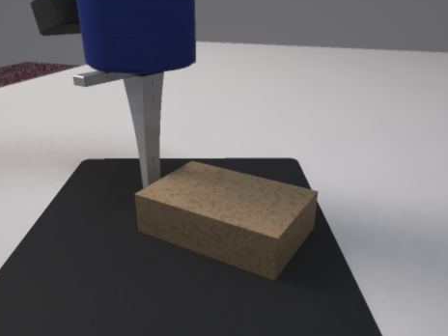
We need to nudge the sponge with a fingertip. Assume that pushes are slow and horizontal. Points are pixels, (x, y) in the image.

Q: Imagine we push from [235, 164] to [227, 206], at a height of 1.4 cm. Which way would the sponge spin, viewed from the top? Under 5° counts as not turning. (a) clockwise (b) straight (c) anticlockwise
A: b

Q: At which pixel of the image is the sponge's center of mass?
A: [226, 211]

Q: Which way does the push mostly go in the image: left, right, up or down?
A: down
